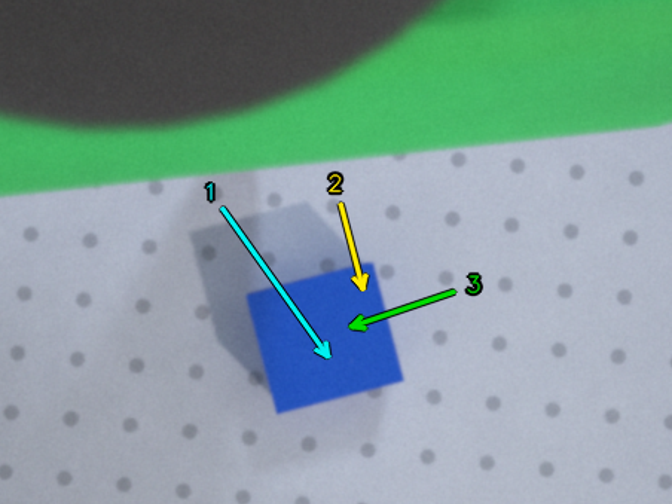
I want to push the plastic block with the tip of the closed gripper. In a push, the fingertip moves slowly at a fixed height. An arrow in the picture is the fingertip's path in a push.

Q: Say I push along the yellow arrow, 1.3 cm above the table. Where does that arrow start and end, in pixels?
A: From (340, 204) to (362, 288)

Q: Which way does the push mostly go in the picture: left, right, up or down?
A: down

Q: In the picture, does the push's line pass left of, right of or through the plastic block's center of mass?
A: Right of it

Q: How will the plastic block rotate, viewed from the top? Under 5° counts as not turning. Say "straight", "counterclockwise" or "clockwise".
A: clockwise
